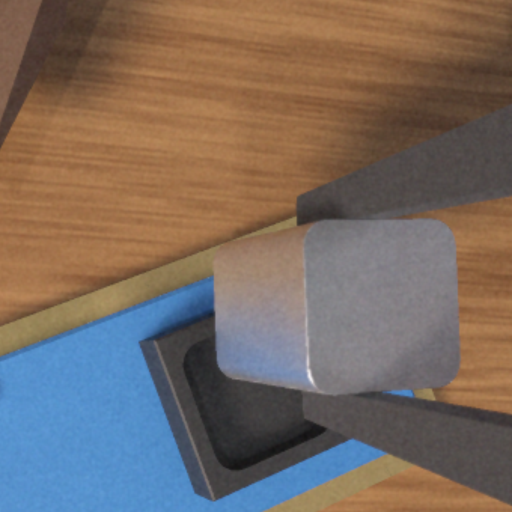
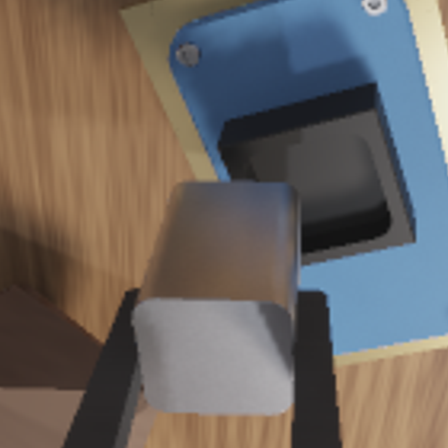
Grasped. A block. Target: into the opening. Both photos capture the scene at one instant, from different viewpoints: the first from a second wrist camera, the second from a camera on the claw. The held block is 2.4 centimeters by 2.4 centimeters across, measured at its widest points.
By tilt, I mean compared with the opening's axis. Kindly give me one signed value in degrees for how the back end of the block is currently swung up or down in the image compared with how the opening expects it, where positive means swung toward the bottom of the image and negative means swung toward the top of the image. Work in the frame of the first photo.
+3°

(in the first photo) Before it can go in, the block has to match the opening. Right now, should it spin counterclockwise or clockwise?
counterclockwise

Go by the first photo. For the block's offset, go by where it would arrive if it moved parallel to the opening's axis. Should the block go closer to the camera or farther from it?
Farther

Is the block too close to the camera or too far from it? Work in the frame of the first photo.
Too close

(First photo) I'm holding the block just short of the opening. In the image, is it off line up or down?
up
